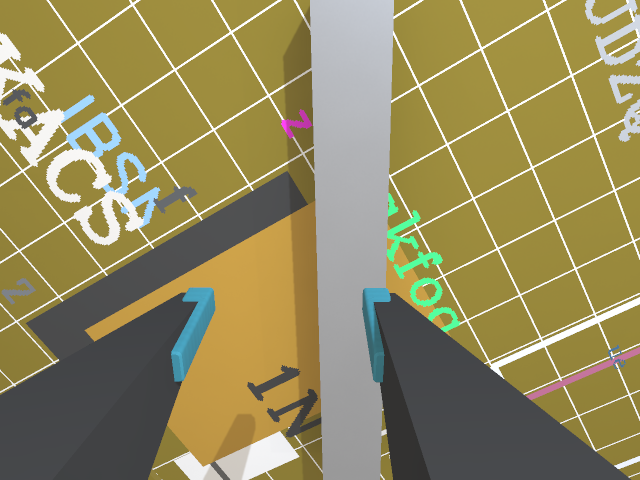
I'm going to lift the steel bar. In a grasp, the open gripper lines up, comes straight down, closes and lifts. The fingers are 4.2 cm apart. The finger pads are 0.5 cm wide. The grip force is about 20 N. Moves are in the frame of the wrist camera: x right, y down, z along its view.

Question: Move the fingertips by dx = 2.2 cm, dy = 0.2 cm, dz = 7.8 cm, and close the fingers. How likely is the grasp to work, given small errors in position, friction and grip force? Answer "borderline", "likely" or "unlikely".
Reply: likely

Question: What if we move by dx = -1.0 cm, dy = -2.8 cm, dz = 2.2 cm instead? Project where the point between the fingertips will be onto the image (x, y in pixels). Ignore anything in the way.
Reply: (262, 205)

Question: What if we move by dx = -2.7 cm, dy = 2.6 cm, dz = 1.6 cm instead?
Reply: (207, 374)
